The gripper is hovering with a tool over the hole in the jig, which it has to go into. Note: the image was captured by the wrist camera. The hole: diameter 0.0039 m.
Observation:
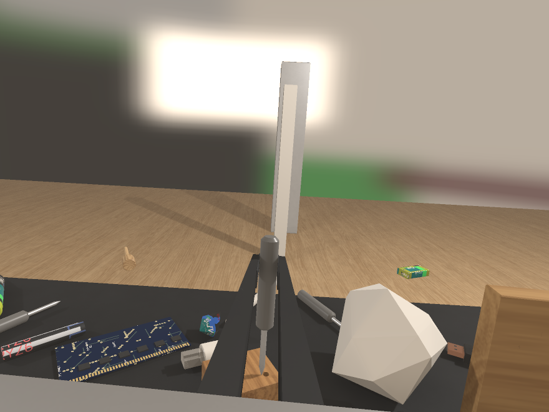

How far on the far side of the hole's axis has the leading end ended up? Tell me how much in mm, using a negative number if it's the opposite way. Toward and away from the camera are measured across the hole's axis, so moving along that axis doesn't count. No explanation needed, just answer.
-1.1
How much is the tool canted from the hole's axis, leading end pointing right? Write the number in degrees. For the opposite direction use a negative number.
0.0
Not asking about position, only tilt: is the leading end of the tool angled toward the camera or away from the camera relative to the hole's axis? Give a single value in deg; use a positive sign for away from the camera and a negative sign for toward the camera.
-2.1
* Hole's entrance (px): x=265, y=374
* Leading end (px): x=261, y=374
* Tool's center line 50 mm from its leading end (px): x=266, y=297
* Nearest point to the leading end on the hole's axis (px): x=265, y=373
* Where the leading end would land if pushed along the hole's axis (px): x=261, y=374
